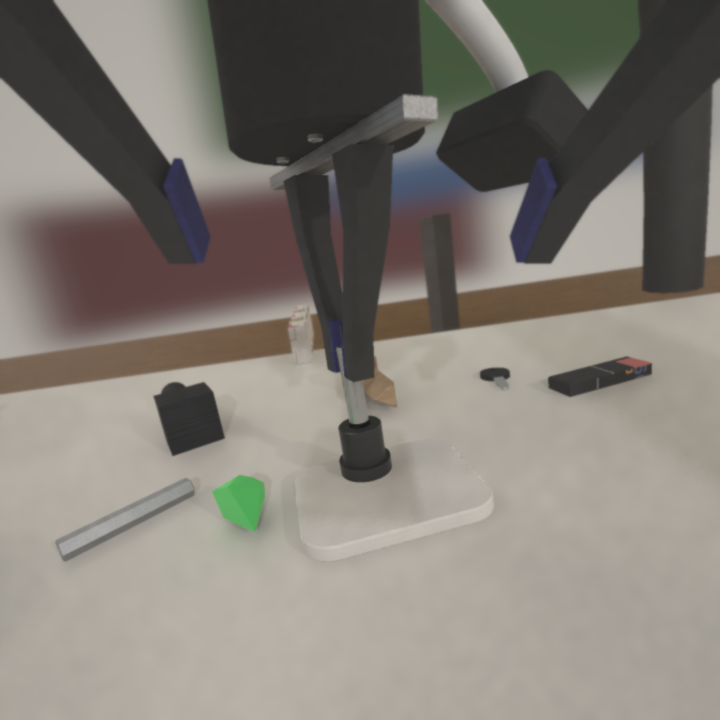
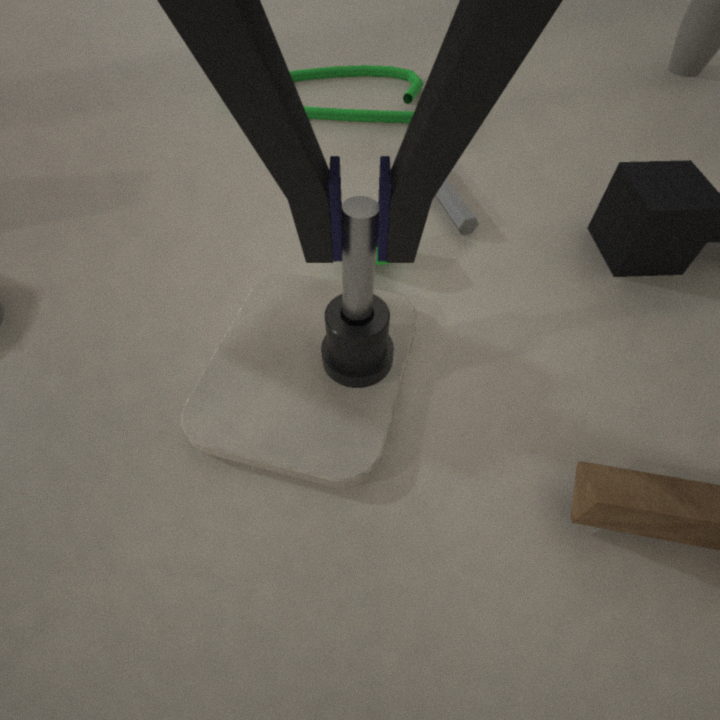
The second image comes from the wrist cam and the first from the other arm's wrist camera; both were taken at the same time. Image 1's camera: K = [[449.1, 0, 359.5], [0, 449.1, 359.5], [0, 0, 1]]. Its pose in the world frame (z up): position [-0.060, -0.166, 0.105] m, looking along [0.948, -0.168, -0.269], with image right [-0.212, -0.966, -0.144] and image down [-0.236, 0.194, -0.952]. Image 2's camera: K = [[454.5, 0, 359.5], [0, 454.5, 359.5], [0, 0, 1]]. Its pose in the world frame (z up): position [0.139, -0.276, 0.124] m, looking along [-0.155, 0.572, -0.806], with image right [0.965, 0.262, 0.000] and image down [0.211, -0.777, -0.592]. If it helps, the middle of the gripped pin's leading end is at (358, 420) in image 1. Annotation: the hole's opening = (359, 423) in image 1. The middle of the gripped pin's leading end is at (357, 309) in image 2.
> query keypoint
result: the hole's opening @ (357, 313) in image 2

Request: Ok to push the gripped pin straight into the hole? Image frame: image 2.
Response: Yes. It's lined up and straight, so guide it straight in.
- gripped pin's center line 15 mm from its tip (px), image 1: (353, 386)
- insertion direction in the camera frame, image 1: [0.14, 0.95, 0.27]
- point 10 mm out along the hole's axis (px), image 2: (357, 287)
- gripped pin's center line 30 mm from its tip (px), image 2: (360, 218)
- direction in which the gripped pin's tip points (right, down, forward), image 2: [-0.03, 0.59, 0.80]
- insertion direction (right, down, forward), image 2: [0.00, 0.59, 0.81]
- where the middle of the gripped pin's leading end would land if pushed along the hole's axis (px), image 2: (357, 313)
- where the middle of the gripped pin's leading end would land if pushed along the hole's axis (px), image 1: (359, 423)
